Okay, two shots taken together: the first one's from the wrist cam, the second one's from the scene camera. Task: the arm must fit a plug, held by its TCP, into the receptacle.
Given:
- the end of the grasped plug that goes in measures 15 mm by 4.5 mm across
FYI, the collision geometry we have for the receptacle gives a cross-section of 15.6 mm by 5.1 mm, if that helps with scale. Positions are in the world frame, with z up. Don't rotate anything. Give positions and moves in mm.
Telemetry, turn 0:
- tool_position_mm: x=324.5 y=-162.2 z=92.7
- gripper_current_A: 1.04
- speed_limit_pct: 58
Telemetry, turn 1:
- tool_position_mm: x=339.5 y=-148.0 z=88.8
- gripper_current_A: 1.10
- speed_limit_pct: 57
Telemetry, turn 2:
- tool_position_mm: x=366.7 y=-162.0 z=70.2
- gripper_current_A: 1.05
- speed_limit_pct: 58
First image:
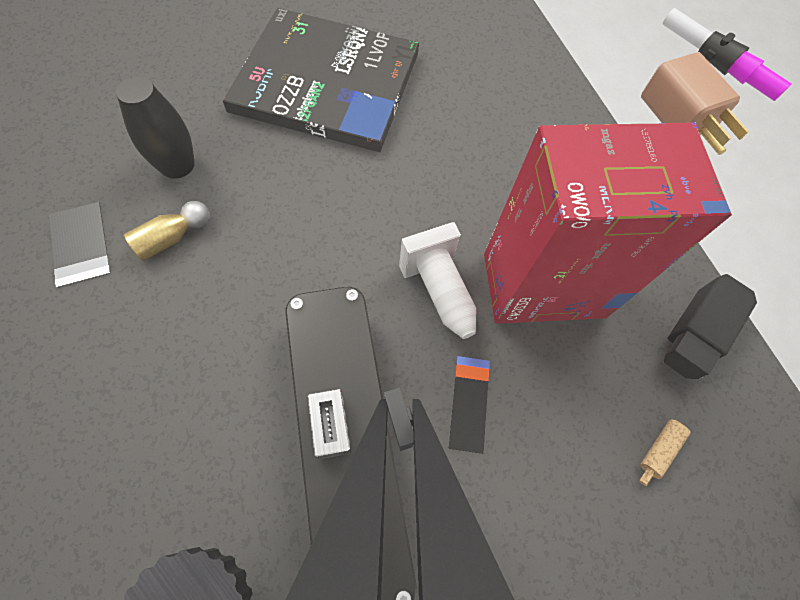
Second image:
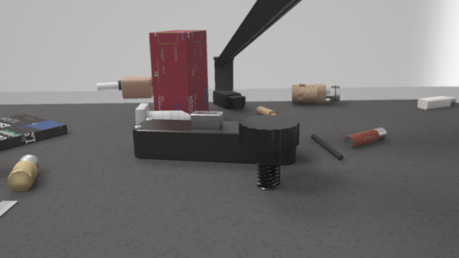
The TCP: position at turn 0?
x=324.5 y=-162.2 z=92.7

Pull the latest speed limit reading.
58%

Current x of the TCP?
366.7 mm
